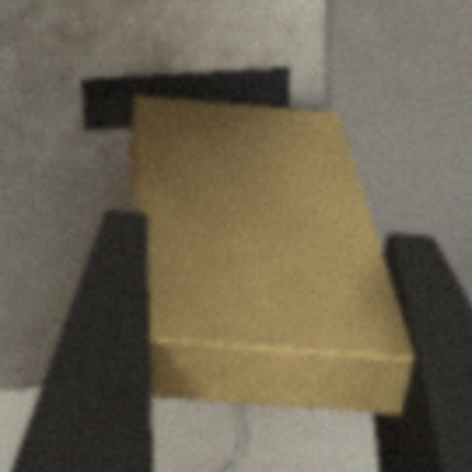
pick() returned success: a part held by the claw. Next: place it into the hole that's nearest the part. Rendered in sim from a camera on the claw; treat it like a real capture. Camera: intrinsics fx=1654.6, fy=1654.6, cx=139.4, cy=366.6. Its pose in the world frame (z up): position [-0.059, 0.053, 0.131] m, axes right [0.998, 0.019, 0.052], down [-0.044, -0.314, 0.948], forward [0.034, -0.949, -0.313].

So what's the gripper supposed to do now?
Twist the part 9 degrees counterclockwise, as seen from its rear end. Shift the part 5.0 mm left and 3.4 mm towards the camera. Then guide it straight in.
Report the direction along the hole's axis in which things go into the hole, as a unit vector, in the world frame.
[0.03, -0.63, -0.78]
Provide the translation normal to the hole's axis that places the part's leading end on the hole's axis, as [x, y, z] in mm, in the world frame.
[-5.5, 2.0, -1.8]
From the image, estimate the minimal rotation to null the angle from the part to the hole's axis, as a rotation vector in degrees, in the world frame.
[0, 0, 0]
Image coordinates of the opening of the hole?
[186, 99]
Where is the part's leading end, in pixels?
[233, 128]
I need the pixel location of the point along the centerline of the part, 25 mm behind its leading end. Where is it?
[251, 228]
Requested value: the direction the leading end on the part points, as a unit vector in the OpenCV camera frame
[-0.03, -0.54, 0.84]
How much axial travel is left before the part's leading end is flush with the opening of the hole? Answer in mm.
2.7 mm
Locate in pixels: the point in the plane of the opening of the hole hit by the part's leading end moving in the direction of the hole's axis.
[232, 119]
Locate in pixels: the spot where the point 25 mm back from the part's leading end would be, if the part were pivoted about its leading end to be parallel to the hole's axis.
[251, 228]
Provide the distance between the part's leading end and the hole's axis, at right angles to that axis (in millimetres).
6.1
